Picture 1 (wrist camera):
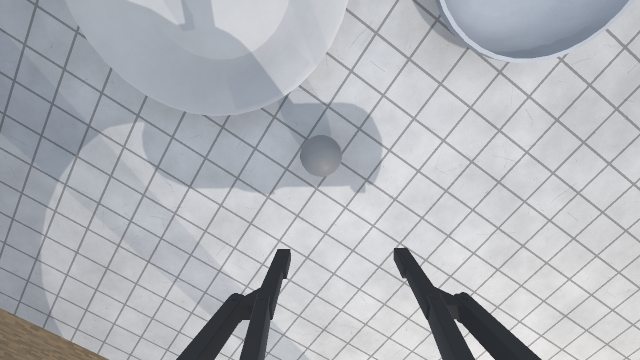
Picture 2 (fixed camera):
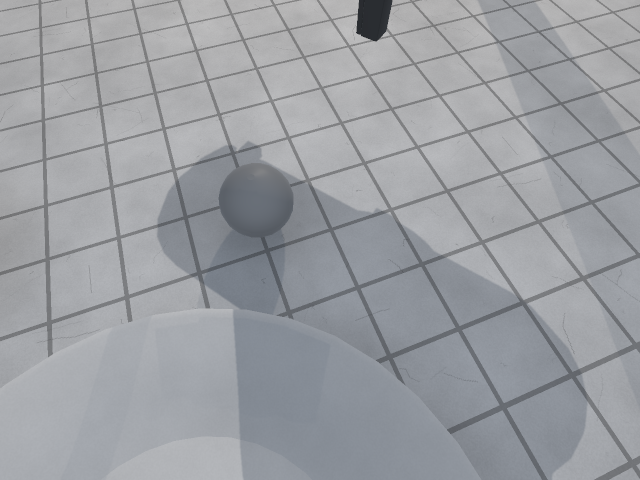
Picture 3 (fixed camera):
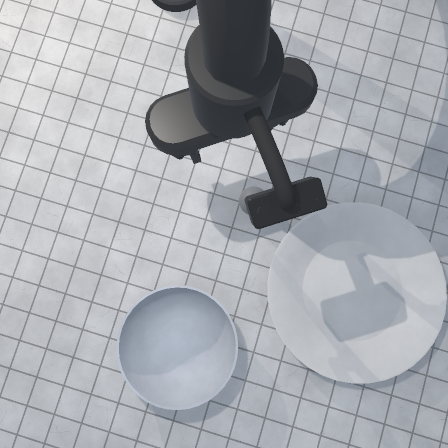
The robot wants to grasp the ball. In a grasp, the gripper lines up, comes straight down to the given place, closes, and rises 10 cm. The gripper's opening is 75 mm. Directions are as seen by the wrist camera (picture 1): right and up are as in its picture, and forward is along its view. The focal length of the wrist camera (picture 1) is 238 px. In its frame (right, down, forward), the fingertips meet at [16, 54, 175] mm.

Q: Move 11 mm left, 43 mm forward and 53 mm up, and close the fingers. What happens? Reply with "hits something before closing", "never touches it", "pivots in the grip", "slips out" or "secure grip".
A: slips out
